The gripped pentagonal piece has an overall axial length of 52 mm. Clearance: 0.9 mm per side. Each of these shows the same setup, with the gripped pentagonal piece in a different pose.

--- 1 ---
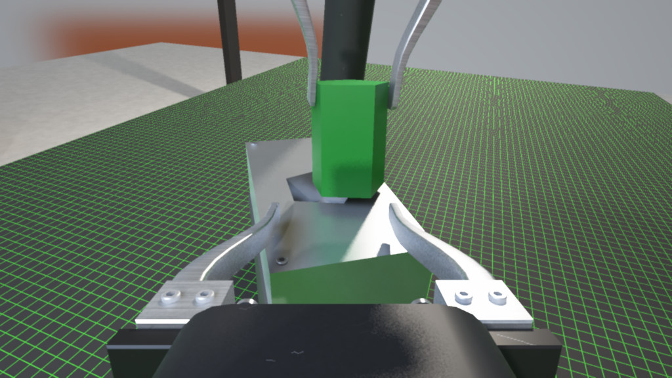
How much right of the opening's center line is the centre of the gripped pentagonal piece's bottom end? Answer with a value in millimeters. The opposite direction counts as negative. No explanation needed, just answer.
13.9

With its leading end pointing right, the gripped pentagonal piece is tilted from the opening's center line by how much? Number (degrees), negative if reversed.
2

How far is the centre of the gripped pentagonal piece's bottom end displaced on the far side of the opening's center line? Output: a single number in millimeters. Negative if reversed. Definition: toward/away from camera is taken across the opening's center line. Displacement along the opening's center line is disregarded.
-5.5

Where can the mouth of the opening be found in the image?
[321, 185]

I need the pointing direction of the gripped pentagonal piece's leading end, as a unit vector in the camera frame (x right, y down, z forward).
[0.00, 0.94, 0.35]

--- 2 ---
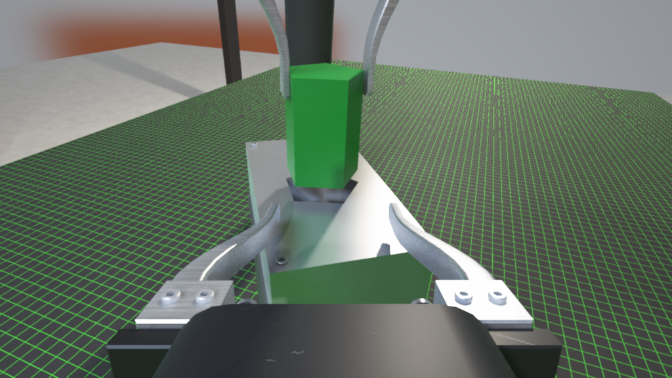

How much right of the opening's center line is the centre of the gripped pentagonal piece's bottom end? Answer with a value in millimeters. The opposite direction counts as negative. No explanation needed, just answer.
0.0

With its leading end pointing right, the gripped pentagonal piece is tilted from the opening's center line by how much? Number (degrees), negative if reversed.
0

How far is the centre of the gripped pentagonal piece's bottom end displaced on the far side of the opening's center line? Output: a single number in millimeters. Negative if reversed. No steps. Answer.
0.0

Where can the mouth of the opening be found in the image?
[321, 185]

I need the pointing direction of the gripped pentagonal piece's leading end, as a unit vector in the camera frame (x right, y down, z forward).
[-0.03, 0.87, 0.49]

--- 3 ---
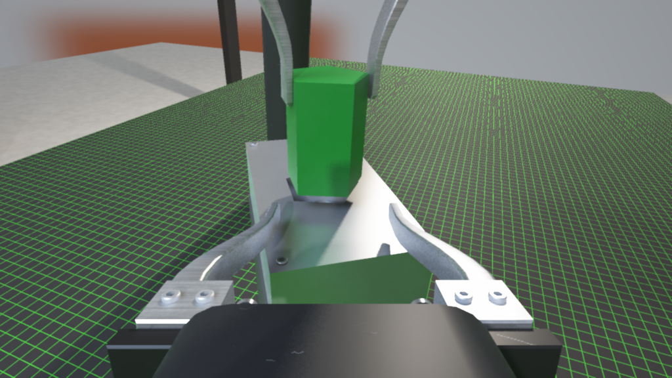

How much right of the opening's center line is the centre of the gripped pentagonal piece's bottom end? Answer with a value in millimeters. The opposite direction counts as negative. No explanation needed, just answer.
1.5

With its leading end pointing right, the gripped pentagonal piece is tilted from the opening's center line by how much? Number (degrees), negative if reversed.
0

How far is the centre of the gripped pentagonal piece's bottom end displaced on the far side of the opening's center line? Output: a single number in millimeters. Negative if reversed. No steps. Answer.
-9.2

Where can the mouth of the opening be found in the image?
[321, 185]

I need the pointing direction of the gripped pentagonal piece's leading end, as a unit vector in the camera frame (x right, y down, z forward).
[-0.03, 0.87, 0.49]
